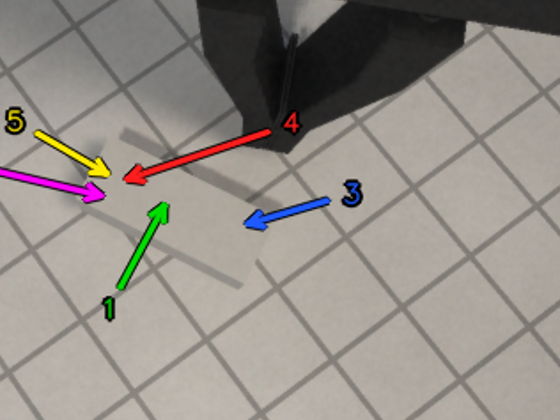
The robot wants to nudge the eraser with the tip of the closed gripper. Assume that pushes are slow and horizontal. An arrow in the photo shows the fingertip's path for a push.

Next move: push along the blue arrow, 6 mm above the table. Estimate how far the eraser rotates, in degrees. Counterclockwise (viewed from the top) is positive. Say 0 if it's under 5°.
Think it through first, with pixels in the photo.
The push goes from [327, 200] to [248, 223].
In the photo, it goes mostly left.
The center of mass is at [175, 213].
The push's line passes below the center of mass.
Pushing left, below the center of mass, turns it clockwise.
Answer: -13
